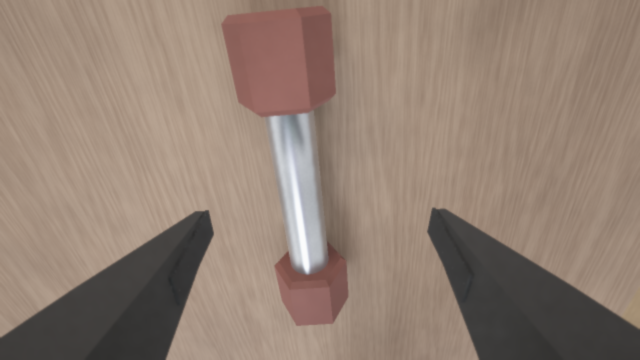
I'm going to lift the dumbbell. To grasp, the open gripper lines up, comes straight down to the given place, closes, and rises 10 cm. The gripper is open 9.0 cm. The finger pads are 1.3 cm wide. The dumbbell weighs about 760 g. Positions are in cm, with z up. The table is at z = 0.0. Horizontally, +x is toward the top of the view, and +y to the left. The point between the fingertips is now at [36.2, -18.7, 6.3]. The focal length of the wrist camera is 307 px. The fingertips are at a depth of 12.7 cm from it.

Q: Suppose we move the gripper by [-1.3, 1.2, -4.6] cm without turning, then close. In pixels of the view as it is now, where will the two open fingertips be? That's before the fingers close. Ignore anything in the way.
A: [219, 190] and [379, 189]

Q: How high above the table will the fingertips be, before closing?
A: 1.7 cm

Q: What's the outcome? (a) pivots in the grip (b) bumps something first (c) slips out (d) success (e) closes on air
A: d
